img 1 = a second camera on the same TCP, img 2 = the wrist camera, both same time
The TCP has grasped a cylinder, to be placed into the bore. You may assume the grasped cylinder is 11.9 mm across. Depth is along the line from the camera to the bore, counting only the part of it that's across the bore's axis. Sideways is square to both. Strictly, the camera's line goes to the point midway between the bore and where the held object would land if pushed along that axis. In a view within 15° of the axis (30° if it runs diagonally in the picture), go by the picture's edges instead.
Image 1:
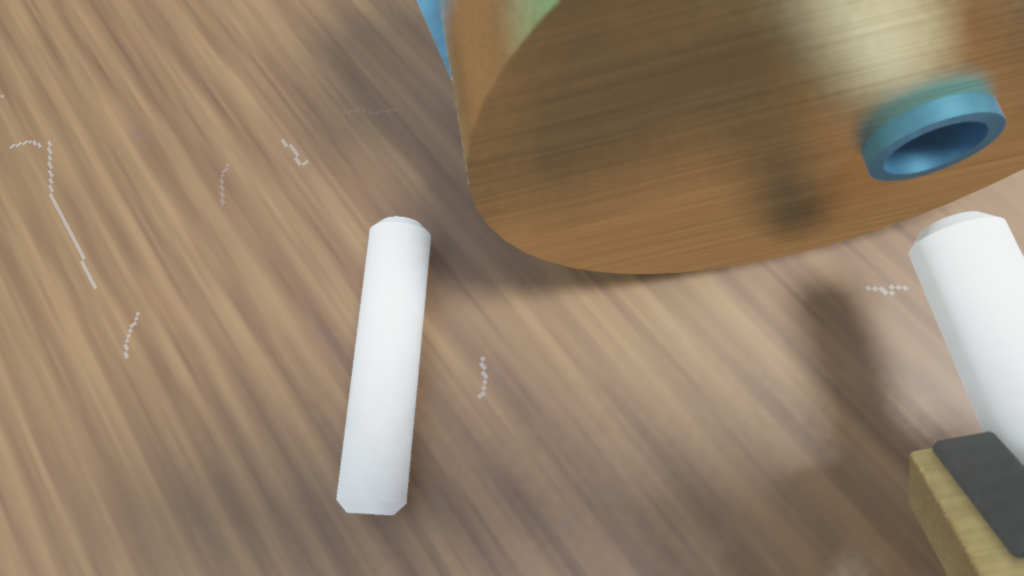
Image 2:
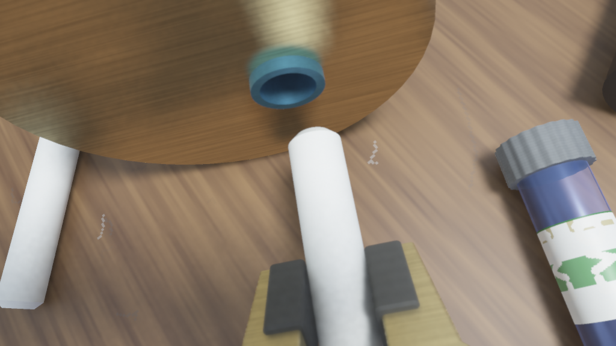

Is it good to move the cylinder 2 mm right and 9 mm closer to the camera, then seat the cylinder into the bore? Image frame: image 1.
No. Swing the cylinder's tail end 2 degrees farther from the camera, pivoting on its tip. Then make that move, and push it straight in.
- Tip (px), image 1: (950, 226)
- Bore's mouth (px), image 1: (934, 149)
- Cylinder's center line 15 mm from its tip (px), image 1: (996, 328)
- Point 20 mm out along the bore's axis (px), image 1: (997, 293)
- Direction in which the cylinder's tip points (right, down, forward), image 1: [-0.15, -0.90, 0.40]
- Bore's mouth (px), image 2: (288, 89)
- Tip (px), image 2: (313, 135)
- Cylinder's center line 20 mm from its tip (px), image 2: (328, 219)
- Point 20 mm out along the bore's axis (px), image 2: (302, 176)
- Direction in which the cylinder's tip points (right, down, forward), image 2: [-0.15, -0.90, 0.40]
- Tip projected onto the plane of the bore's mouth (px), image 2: (307, 107)
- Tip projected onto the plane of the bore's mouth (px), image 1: (929, 178)
